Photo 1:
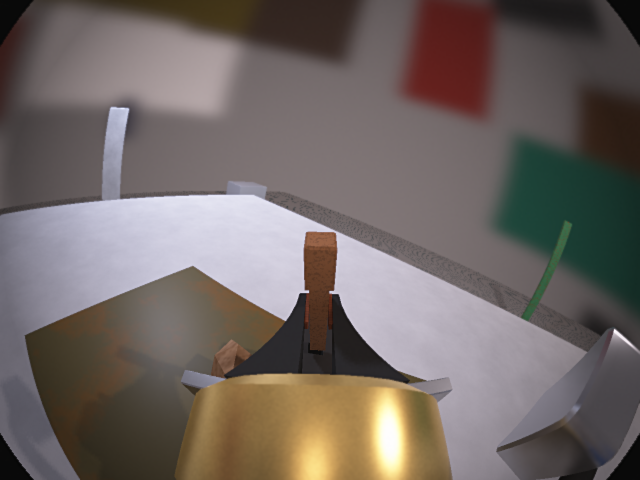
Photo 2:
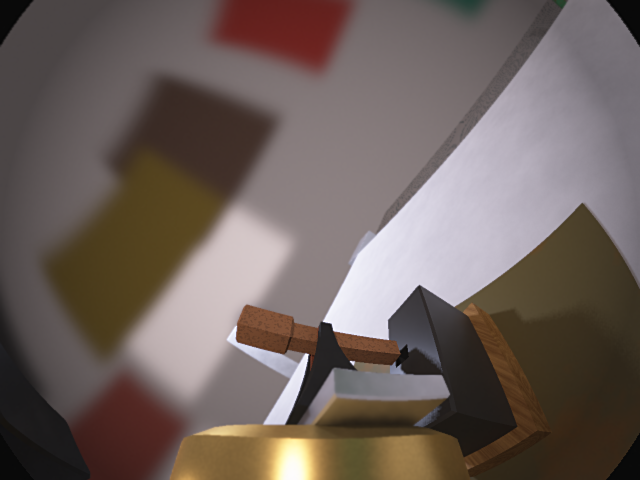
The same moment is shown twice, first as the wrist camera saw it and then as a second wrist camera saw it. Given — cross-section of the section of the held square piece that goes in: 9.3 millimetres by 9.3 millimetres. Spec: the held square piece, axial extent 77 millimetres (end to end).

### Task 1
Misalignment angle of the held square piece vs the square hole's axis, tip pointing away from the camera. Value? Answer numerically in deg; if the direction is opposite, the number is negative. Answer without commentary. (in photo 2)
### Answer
3
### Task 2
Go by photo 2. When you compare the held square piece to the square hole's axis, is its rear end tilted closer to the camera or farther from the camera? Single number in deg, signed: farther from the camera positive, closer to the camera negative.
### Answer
-3
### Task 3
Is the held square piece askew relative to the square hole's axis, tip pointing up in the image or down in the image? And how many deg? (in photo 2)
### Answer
18° up
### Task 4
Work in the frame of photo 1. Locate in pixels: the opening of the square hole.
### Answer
(315, 348)
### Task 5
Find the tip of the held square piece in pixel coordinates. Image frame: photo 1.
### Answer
(317, 344)
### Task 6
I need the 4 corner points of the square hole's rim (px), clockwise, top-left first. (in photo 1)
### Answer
(308, 342), (322, 344), (323, 355), (308, 352)
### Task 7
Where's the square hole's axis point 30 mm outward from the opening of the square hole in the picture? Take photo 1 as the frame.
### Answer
(327, 313)
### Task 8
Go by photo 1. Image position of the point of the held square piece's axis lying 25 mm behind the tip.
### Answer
(318, 320)
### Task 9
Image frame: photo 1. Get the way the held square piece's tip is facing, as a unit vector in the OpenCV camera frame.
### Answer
[-0.02, 0.84, 0.54]
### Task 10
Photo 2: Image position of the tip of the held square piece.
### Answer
(394, 353)
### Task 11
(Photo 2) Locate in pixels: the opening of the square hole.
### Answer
(401, 355)
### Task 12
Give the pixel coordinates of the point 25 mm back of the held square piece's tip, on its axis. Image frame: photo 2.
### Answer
(349, 347)
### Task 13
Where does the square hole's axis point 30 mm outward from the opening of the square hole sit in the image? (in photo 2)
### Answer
(354, 331)
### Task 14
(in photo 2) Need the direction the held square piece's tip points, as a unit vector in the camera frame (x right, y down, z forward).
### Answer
[0.96, 0.26, 0.11]
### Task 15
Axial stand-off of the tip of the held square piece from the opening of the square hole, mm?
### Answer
5.3 mm
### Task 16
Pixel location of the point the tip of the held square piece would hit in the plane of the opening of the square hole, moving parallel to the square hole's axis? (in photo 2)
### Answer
(401, 356)
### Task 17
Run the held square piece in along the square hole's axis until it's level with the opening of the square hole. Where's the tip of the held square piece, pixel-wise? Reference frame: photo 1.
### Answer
(315, 349)
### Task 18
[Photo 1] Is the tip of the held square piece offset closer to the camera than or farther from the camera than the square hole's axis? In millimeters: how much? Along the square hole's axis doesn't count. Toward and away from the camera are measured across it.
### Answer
0.8 mm closer
